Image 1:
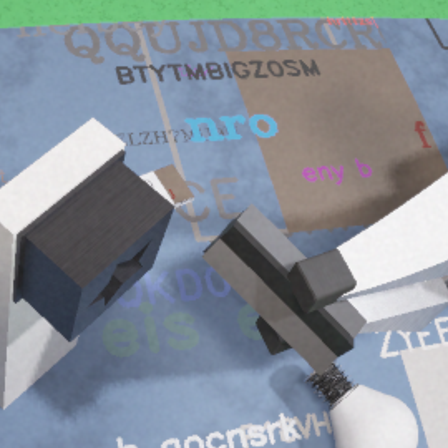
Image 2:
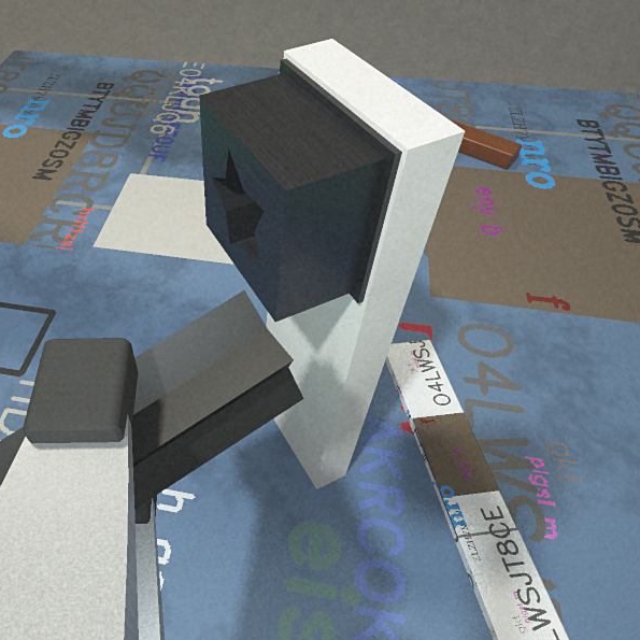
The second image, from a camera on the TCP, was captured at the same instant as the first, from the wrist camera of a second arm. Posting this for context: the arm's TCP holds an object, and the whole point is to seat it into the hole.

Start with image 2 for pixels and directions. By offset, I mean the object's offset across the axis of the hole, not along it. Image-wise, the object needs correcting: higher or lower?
Higher
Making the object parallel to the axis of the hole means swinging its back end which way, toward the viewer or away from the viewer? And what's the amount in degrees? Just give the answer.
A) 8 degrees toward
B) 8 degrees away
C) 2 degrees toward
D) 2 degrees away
A
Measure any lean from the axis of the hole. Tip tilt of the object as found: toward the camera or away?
As found, the tip is tilted 8° toward the camera.
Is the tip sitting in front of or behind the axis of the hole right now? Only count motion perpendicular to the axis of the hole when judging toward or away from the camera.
In front
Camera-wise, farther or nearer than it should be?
Nearer
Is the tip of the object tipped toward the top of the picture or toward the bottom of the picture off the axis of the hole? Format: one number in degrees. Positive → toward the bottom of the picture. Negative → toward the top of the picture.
-12
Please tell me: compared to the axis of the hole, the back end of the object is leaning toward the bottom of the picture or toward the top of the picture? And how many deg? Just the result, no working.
Down, 12 degrees
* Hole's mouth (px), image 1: [121, 277]
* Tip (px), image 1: [224, 231]
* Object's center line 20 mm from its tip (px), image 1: [273, 280]
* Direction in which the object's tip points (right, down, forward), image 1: [-0.71, -0.70, 0.13]
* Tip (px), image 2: [268, 340]
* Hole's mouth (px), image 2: [238, 211]
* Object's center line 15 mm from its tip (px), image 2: [190, 389]
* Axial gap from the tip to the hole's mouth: 10.7 mm
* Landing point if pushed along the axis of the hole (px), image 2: [323, 318]
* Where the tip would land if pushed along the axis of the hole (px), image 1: [196, 208]
